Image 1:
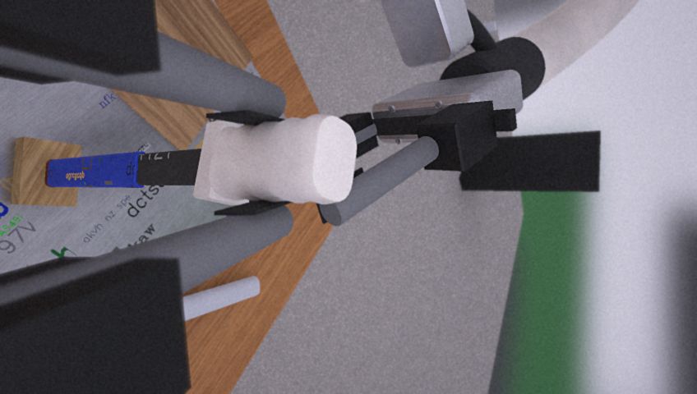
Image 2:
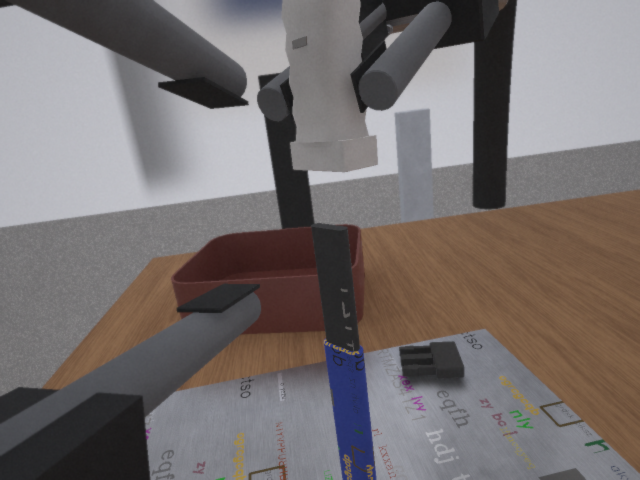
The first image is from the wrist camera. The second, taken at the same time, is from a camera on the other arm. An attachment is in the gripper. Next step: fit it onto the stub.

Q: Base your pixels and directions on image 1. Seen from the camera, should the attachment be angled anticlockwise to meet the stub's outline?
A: Yes
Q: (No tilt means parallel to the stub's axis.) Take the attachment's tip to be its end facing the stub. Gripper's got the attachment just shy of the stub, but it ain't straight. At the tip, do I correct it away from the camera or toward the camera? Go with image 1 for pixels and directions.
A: Toward
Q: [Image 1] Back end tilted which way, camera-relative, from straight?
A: Toward the camera.
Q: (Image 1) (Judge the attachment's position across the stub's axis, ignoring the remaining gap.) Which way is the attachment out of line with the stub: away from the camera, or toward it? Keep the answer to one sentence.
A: It is out of line toward the camera.
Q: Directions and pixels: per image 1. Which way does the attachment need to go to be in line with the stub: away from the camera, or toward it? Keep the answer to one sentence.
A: It needs to go away from the camera.
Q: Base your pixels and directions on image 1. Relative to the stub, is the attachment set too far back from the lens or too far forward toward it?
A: Too far forward toward the lens, 7.0 mm.
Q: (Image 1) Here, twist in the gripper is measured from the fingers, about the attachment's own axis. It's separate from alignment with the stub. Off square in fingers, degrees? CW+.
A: +17.1°
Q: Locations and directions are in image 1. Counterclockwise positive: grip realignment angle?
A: +17.1°
